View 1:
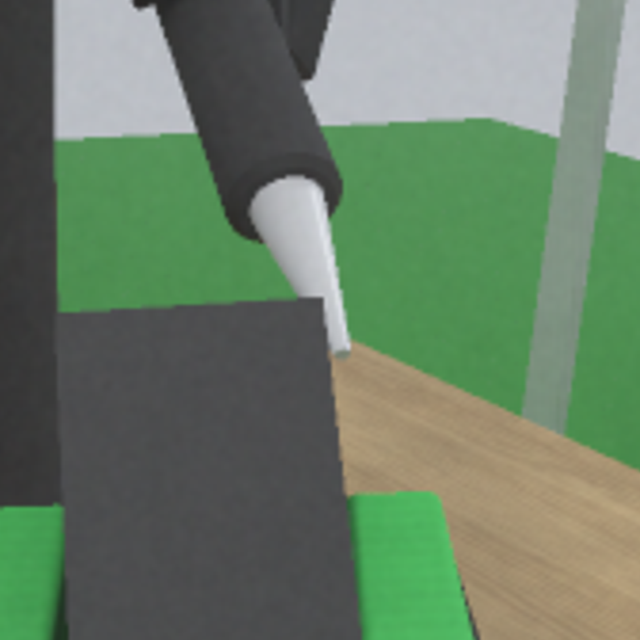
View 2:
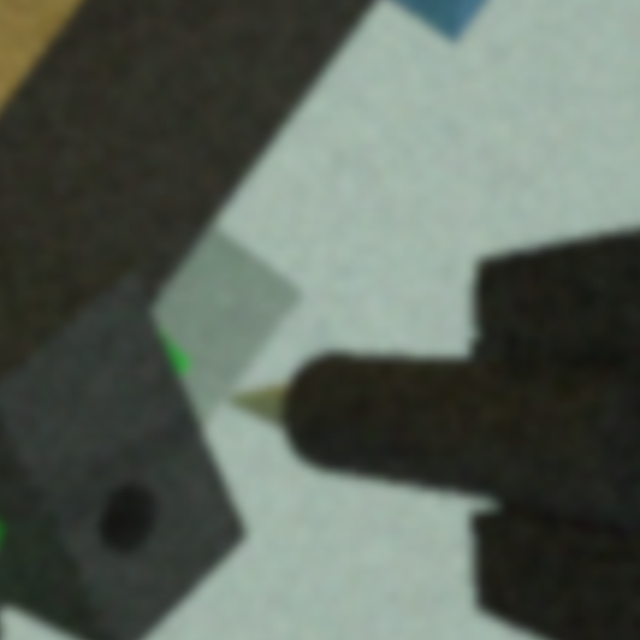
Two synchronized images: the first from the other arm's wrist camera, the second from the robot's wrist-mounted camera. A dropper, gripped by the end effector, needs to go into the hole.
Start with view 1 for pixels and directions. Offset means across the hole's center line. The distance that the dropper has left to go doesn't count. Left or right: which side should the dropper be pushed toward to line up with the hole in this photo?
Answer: left
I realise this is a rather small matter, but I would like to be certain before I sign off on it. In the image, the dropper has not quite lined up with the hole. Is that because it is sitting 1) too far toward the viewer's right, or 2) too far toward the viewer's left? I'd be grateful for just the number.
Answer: 1
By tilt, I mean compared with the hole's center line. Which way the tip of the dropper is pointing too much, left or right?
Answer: It points too much to the right.
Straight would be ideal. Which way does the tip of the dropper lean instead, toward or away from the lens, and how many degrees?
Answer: Toward the lens, 17°
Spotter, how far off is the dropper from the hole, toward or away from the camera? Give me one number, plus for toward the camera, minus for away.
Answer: -4.8 mm
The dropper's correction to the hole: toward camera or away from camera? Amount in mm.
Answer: Toward camera, 4.8 mm.
